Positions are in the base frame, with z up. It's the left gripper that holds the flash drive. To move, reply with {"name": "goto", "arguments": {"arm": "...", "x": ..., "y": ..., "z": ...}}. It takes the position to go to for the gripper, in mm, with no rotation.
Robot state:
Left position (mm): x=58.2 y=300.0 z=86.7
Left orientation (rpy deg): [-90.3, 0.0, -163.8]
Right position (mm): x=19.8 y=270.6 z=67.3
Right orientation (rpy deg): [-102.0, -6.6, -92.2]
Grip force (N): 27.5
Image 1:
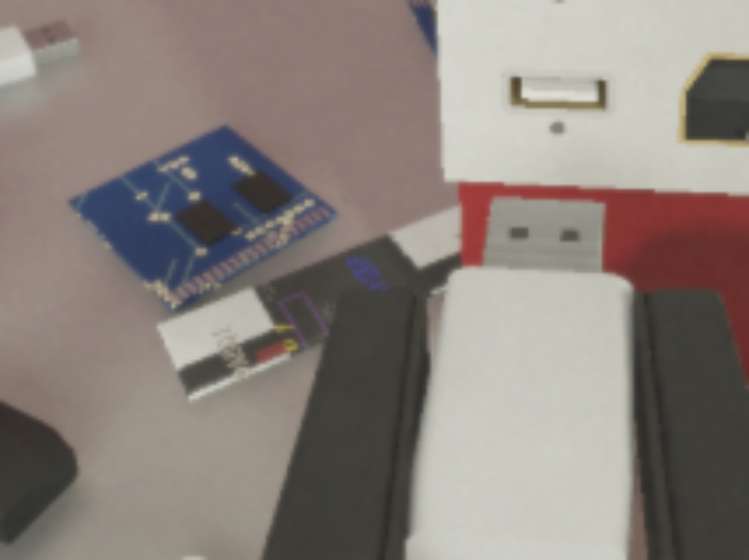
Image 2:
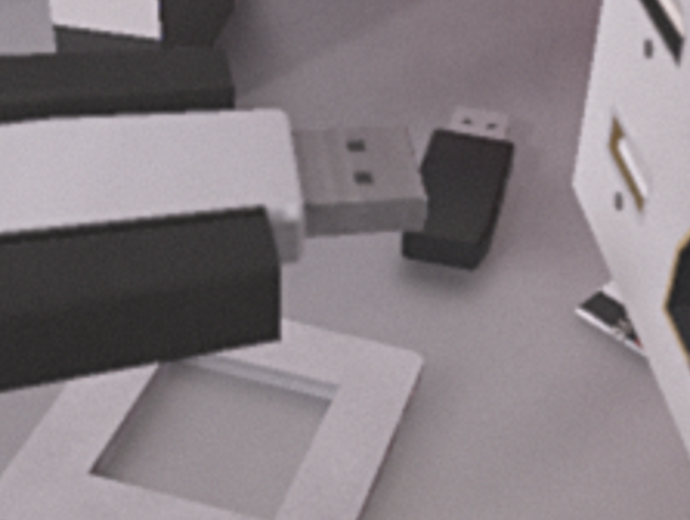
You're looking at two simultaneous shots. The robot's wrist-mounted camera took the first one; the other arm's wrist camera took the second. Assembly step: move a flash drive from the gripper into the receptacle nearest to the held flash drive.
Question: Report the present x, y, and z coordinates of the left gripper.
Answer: x=58.2 y=300.0 z=86.7
